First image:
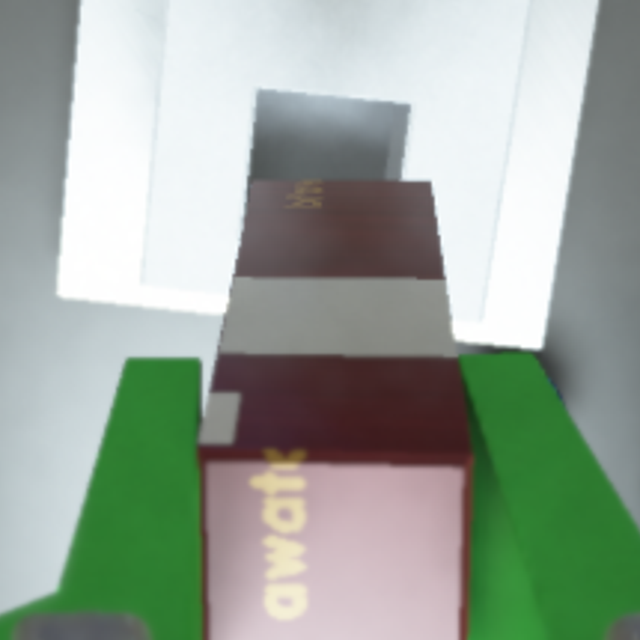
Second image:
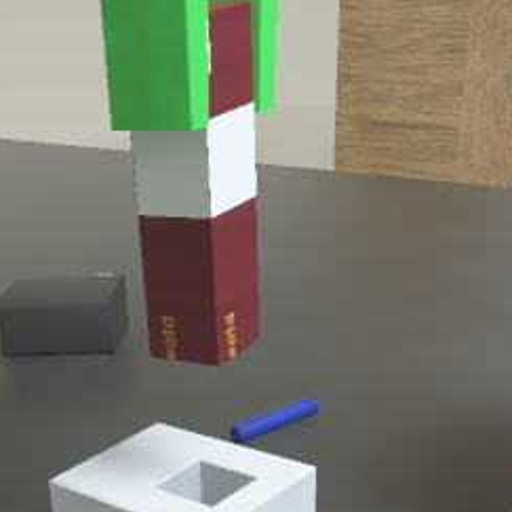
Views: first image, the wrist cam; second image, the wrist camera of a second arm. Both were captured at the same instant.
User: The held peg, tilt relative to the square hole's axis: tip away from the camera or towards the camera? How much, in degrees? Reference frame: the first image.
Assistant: 0°
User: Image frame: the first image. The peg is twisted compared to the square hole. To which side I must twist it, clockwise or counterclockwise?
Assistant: Clockwise
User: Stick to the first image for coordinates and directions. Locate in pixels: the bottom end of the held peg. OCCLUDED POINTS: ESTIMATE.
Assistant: (341, 262)
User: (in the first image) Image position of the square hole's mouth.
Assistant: (325, 170)
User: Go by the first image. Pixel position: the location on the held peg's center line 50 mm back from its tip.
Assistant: (335, 476)
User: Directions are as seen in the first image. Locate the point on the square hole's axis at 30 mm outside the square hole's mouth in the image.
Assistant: (330, 250)
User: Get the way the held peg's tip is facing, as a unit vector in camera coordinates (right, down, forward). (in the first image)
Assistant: [0.14, -0.29, 0.95]
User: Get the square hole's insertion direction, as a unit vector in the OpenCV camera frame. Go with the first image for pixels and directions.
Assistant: [0.11, -0.29, 0.95]
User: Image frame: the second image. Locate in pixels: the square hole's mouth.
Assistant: (205, 481)
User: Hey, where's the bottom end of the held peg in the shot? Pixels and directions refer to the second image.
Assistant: (205, 349)
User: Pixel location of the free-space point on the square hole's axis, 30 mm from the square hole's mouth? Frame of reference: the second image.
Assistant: (200, 359)
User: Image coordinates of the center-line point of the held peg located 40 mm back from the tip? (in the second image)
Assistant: (194, 156)
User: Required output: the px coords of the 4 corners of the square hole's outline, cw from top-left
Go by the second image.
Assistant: (152, 485), (199, 458), (258, 476), (211, 505)
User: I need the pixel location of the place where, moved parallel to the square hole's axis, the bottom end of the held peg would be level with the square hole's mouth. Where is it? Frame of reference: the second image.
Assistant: (209, 479)
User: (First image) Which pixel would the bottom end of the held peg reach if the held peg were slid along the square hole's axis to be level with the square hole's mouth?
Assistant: (333, 176)
